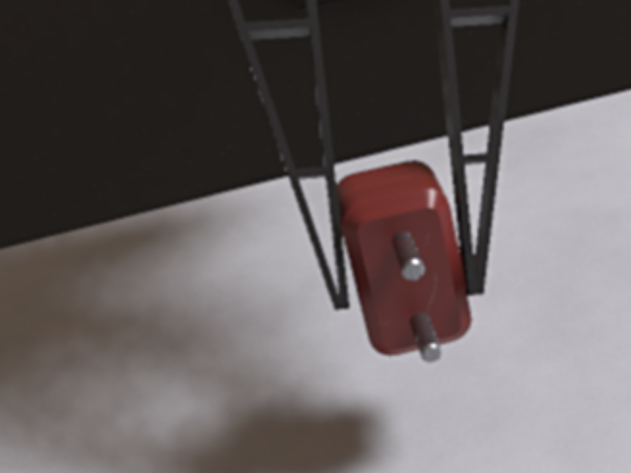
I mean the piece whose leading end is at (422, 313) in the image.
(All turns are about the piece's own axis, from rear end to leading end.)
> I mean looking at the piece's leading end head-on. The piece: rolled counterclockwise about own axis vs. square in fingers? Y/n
Yes
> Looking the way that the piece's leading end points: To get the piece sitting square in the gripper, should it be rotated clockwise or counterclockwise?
Counterclockwise
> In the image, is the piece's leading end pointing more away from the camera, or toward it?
Toward
